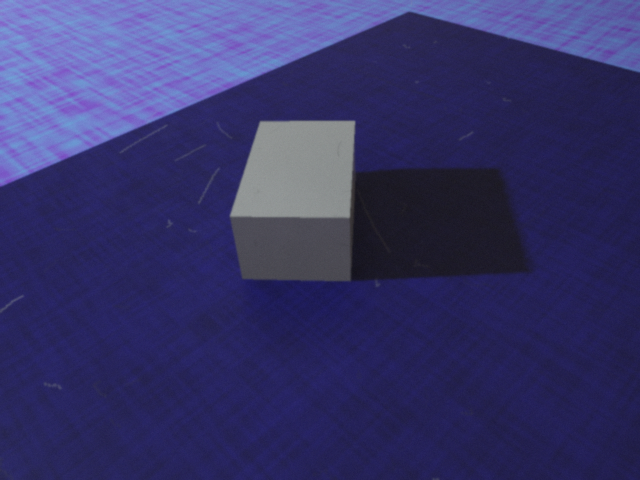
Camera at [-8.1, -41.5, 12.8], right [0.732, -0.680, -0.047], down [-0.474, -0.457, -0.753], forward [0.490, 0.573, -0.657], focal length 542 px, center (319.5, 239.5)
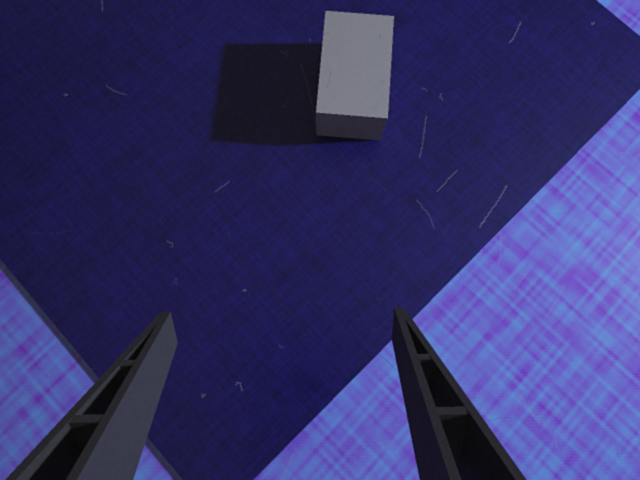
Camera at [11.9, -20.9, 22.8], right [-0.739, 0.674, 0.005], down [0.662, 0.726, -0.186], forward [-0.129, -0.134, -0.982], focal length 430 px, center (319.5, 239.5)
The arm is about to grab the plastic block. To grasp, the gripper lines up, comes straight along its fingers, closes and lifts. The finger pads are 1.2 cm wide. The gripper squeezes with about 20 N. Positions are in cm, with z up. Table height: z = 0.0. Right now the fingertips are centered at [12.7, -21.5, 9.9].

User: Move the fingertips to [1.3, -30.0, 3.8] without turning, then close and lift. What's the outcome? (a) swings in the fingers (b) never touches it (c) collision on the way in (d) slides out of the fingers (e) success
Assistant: b

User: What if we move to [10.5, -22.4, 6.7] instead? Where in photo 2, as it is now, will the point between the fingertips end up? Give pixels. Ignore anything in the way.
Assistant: [319, 266]

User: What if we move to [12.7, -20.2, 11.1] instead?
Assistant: [313, 363]

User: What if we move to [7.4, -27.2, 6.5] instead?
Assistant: [294, 127]

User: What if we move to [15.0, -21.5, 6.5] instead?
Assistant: [244, 367]

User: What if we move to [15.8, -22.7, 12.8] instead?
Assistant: [133, 379]

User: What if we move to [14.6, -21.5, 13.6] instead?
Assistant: [199, 391]

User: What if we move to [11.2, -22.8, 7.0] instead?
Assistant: [297, 270]
